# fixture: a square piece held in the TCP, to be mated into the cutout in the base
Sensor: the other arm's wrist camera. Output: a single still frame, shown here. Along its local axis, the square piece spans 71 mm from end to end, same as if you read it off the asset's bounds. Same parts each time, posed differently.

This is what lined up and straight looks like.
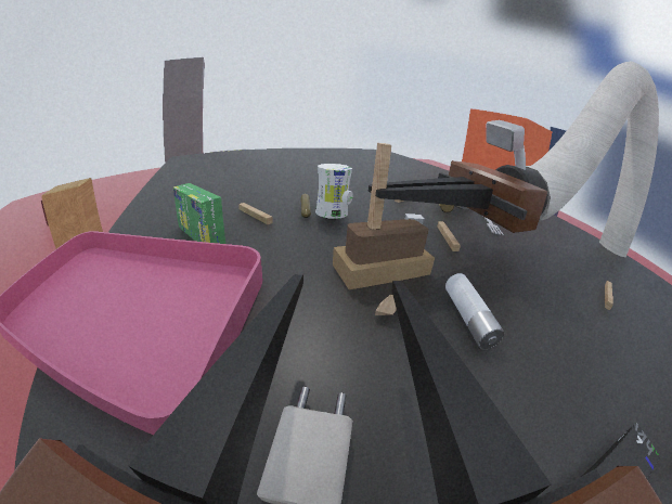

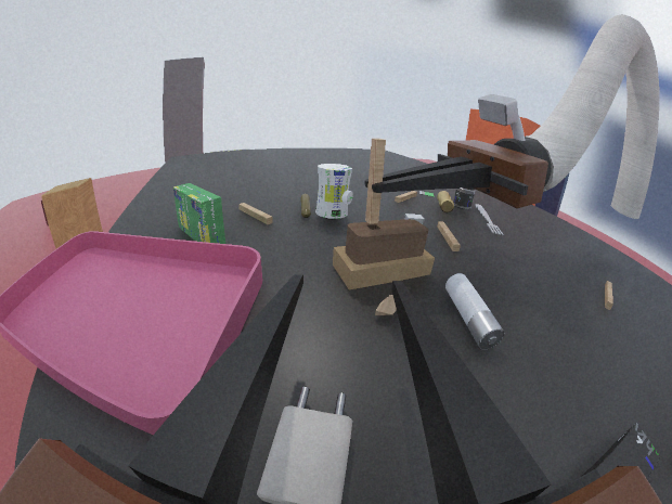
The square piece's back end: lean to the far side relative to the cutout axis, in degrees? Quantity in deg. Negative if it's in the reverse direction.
-1
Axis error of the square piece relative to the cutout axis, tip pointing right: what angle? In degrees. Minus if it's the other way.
2
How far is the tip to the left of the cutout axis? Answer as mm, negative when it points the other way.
2
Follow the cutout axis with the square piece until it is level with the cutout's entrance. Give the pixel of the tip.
(371, 224)
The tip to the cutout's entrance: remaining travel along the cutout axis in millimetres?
3 mm

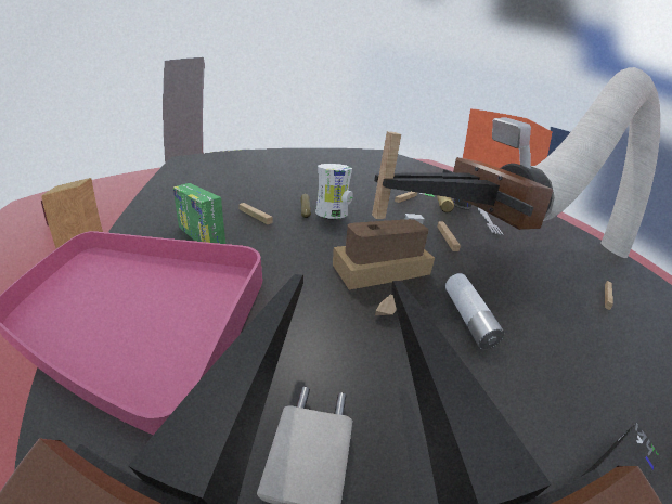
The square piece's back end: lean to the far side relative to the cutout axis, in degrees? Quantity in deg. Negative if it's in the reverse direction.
-4
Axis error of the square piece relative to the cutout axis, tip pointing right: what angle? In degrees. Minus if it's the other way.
-3
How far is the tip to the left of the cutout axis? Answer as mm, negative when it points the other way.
-3
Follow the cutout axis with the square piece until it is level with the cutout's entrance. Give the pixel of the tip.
(376, 227)
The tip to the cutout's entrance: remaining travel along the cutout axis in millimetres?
10 mm

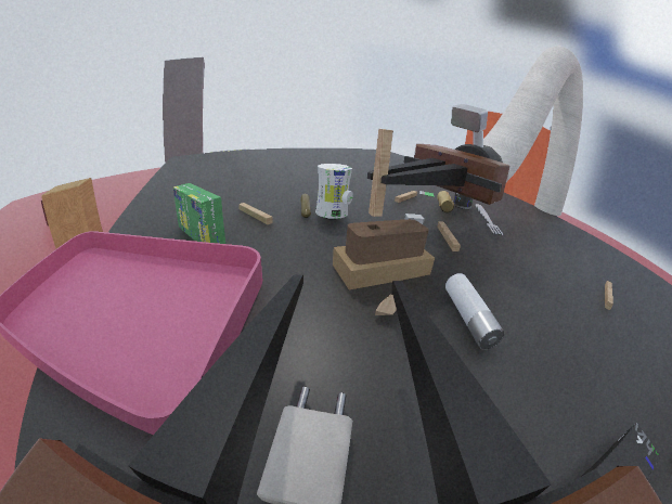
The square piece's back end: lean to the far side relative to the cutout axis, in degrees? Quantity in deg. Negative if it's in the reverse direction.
0
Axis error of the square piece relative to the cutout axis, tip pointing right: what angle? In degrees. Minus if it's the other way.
0
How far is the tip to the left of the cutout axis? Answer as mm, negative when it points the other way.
0
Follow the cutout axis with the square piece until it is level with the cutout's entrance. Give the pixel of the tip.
(373, 226)
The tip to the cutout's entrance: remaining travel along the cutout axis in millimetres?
12 mm

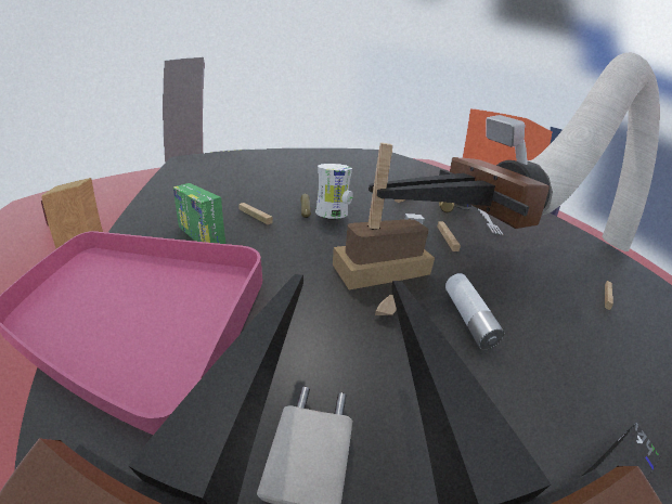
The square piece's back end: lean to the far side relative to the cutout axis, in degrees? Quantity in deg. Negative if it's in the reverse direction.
-1
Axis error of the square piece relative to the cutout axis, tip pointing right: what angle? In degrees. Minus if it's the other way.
-1
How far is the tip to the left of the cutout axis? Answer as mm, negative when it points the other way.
0
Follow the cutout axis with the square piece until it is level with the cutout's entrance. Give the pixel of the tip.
(373, 226)
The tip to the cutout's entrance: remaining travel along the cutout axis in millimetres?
0 mm

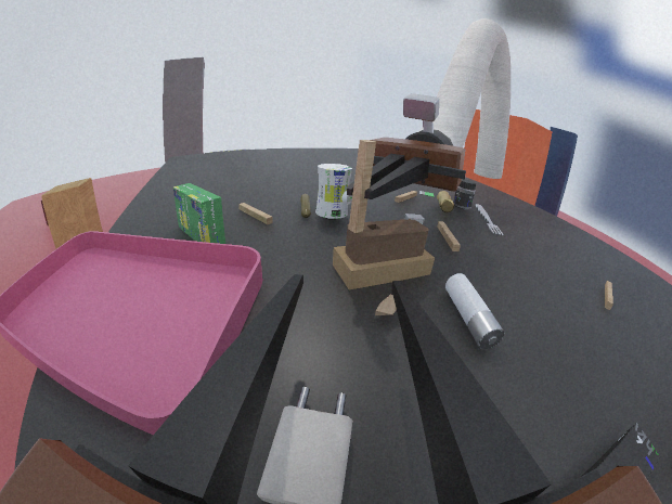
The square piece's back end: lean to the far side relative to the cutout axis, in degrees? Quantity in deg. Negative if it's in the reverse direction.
-3
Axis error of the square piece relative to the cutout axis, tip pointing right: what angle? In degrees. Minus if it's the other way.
-1
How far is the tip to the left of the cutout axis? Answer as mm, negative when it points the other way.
14
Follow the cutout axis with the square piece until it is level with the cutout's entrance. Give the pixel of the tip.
(355, 232)
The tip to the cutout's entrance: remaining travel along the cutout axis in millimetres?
3 mm

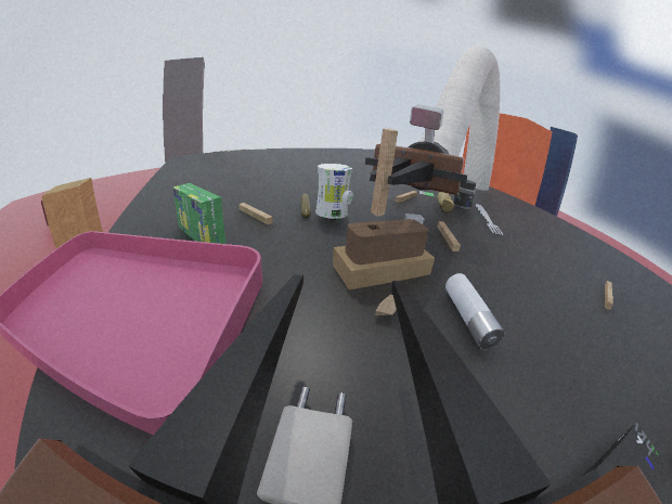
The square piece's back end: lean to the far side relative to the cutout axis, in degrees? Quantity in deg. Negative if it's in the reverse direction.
-5
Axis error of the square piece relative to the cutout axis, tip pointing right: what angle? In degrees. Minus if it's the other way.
-1
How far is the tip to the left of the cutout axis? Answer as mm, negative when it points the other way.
-2
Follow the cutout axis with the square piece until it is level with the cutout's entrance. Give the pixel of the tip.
(375, 226)
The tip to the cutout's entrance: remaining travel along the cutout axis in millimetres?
12 mm

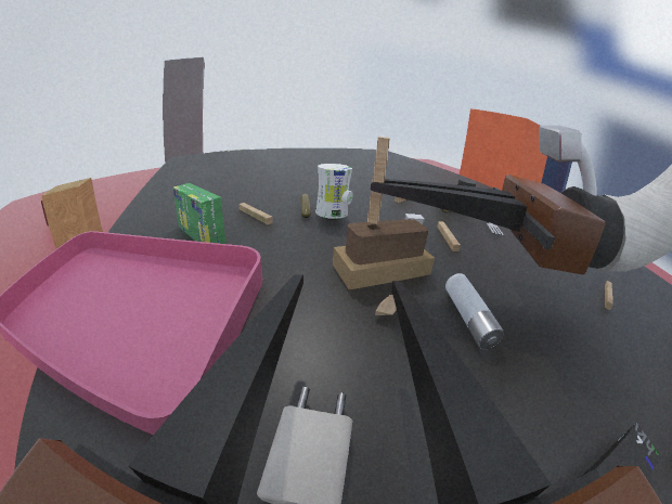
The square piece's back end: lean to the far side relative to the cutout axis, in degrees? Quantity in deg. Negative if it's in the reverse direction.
-1
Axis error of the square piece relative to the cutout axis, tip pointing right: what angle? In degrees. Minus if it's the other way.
0
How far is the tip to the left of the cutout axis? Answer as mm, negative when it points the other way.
1
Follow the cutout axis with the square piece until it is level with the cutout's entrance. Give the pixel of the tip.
(372, 226)
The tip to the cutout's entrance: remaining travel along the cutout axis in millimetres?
5 mm
